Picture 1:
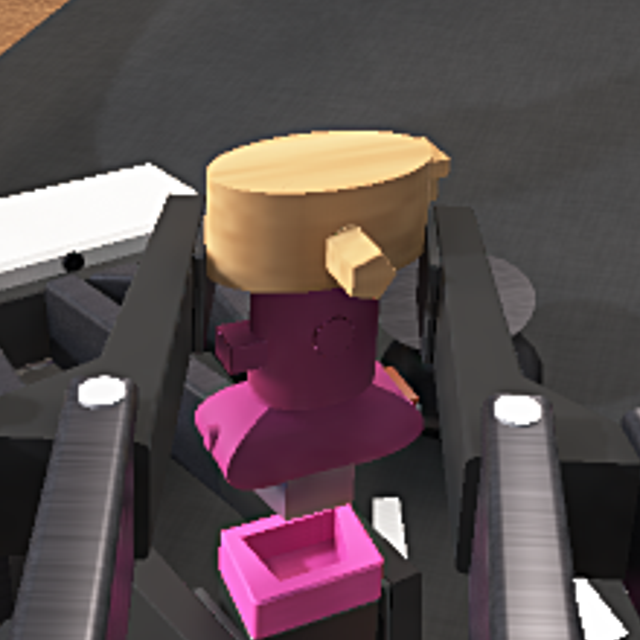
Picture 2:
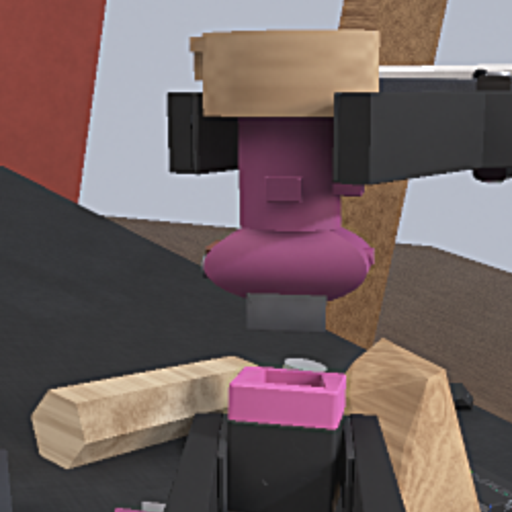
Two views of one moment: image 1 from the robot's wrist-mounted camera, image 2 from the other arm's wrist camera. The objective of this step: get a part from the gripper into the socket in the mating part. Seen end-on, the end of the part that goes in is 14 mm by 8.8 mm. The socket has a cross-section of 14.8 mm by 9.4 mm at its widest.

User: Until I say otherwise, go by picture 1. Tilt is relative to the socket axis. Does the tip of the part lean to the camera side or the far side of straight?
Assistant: It leans to the camera side, by 4°.
